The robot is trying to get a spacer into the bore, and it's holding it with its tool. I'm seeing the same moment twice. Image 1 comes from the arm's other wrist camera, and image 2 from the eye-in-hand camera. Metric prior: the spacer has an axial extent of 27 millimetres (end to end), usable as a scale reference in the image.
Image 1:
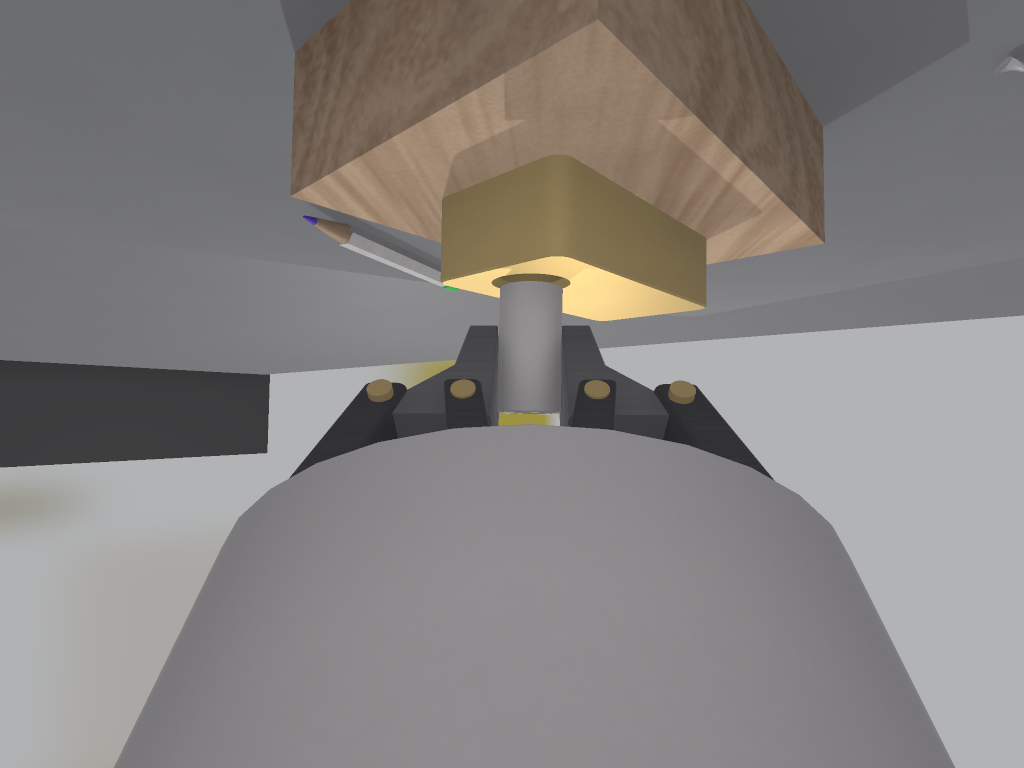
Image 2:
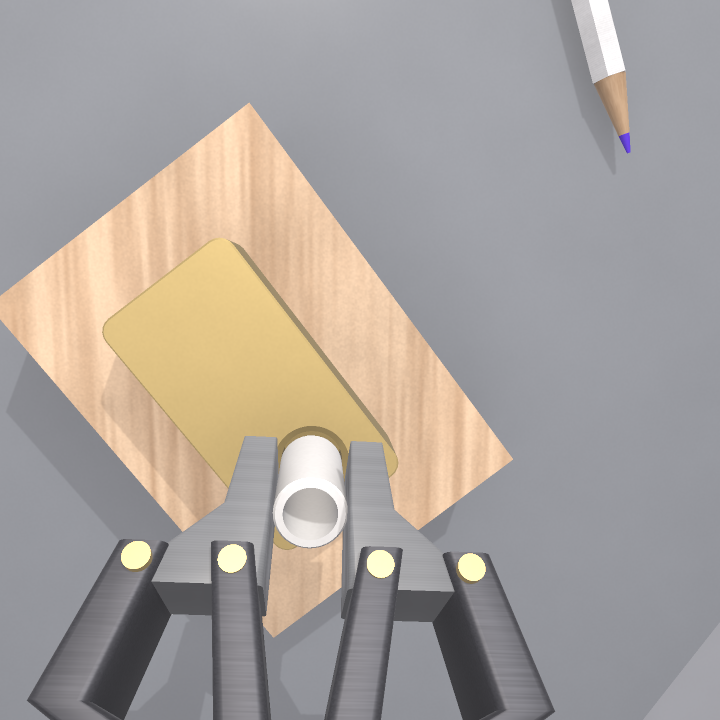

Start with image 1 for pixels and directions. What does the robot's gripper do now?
It's lined up and straight, so slide it straight in.
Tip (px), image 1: (531, 289)
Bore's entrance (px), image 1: (530, 283)
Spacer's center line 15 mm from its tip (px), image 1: (529, 357)
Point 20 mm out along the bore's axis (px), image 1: (530, 374)
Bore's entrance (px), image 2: (311, 462)
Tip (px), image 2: (311, 464)
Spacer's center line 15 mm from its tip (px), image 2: (310, 489)
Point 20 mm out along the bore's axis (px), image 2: (310, 492)
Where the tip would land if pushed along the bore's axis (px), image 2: (311, 463)
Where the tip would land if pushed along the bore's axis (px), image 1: (531, 283)
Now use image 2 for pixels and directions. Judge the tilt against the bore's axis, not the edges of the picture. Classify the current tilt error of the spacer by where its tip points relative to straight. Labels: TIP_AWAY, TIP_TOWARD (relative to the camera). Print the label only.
TIP_TOWARD
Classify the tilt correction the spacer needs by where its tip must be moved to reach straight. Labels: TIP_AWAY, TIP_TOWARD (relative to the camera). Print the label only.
TIP_AWAY
